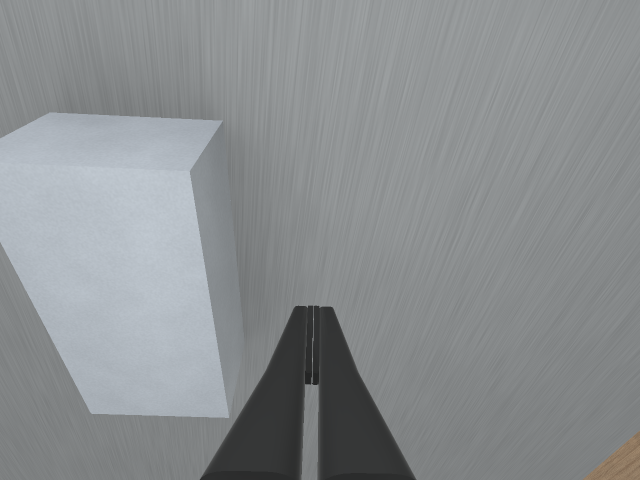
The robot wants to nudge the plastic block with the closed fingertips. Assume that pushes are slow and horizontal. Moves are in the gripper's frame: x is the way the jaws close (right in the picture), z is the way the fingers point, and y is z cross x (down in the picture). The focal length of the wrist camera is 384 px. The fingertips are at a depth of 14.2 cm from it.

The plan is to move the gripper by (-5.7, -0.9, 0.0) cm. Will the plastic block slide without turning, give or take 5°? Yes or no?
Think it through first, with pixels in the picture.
The push goes from (313, 311) to (153, 290).
In the picture, it goes mostly left.
The center of mass is at (149, 282). Projected to the push's height, it's at (145, 291).
The push's line passes through the center of mass.
Pushing left, through the center of mass, slides it with almost no turn.
Answer: Yes

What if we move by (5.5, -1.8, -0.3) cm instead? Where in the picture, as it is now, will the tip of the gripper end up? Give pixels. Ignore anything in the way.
(476, 285)

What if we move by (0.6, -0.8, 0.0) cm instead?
(330, 296)

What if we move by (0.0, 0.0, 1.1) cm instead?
(314, 291)
